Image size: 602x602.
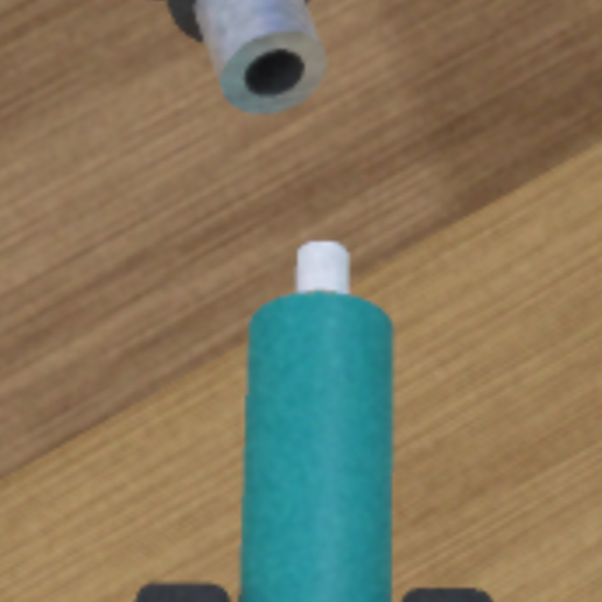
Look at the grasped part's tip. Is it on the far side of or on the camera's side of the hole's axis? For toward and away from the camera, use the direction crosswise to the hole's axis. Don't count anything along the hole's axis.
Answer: far side
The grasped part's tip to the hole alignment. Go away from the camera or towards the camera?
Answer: towards
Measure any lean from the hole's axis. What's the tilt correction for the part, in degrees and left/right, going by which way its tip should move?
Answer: 18° left
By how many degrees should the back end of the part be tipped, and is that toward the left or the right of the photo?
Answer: 18°, toward the right.
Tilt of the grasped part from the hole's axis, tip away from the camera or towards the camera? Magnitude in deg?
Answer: 6 deg towards
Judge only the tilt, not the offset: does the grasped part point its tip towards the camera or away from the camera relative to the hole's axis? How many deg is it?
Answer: 6 deg towards
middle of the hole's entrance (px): (274, 73)
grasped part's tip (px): (322, 253)
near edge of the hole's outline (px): (266, 52)
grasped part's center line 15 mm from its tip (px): (318, 446)
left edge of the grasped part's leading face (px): (297, 256)
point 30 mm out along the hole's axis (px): (406, 426)
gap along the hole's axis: 2.6 mm
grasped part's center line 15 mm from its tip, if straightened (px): (383, 419)
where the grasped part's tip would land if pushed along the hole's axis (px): (312, 226)
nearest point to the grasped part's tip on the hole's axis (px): (284, 101)
